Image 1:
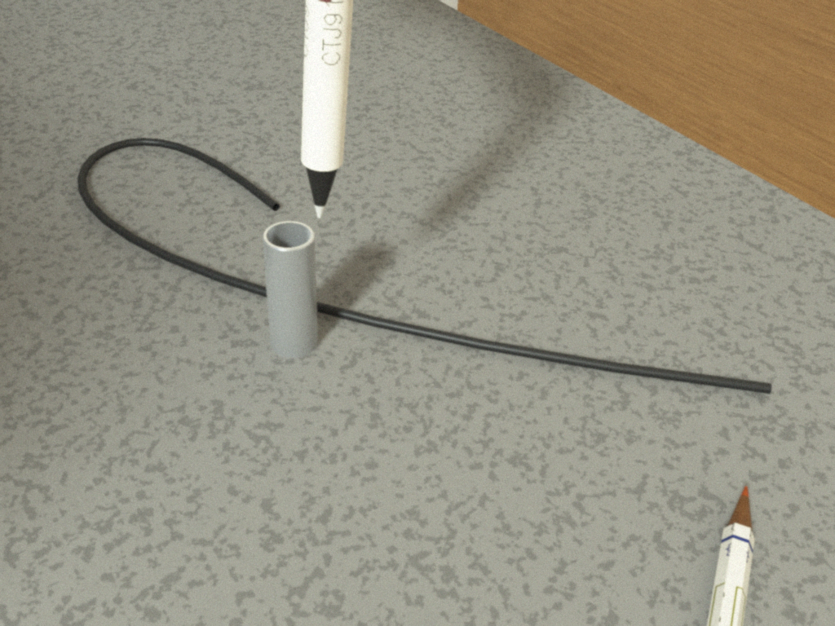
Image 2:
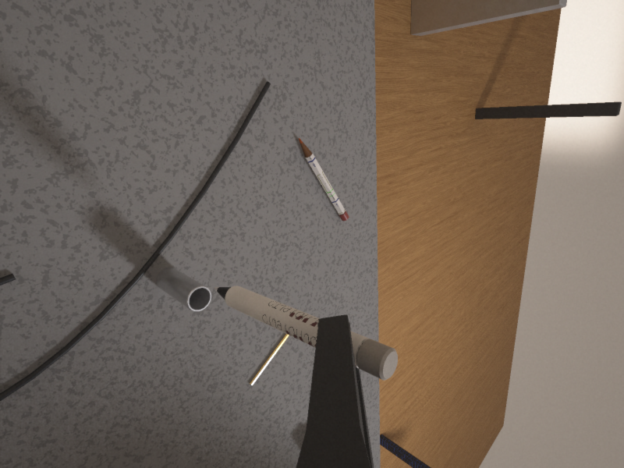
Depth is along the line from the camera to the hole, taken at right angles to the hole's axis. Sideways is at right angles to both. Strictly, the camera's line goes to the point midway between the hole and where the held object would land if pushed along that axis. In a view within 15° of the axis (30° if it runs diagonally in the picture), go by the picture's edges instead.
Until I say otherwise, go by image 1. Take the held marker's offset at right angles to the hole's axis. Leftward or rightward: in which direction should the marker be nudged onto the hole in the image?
Leftward

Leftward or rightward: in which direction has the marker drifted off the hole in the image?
Rightward

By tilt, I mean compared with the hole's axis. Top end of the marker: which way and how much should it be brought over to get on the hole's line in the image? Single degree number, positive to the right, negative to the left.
-3°

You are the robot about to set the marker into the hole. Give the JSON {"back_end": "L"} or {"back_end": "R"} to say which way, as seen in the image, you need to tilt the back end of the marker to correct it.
{"back_end": "L"}

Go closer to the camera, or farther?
Farther.

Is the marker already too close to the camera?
Yes
